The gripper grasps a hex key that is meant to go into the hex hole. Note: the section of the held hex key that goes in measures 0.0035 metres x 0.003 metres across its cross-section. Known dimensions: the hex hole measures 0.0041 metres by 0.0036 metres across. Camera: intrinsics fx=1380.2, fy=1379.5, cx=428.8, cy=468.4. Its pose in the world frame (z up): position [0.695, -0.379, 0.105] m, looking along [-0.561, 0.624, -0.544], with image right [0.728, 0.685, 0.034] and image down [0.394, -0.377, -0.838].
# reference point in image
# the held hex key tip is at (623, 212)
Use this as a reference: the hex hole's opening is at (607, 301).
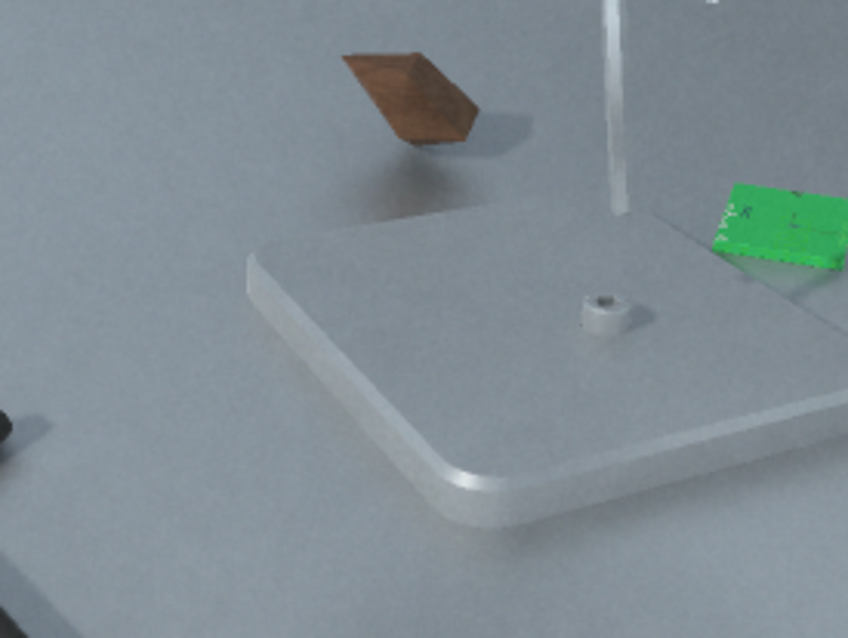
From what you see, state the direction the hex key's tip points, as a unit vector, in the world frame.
[0.15, 0.06, -0.99]
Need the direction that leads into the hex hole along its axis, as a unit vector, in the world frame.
[0.00, 0.00, -1.00]
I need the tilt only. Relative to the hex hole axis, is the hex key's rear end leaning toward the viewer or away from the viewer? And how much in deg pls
2° away
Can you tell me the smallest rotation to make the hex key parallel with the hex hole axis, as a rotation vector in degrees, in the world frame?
[-3, 8, 0]
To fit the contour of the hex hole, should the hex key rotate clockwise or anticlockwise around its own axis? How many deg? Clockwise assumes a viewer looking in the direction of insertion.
Hard to tell from this view: somewhere between 35° clockwise and 25° anticlockwise. A closer look or another angle would help.
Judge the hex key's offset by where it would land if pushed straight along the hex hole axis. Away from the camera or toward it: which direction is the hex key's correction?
Away from the camera.
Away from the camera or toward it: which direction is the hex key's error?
Toward the camera.
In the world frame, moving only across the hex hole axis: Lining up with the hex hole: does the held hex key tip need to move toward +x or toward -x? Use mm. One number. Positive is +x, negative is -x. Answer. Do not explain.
-2.1
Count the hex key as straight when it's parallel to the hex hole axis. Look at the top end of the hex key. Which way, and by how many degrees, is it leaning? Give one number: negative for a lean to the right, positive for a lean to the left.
+9°
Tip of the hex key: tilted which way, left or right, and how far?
9° to the right
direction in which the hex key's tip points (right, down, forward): [0.11, 0.86, 0.49]
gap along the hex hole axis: 15.8 mm
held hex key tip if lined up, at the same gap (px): (618, 205)
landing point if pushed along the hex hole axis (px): (611, 309)
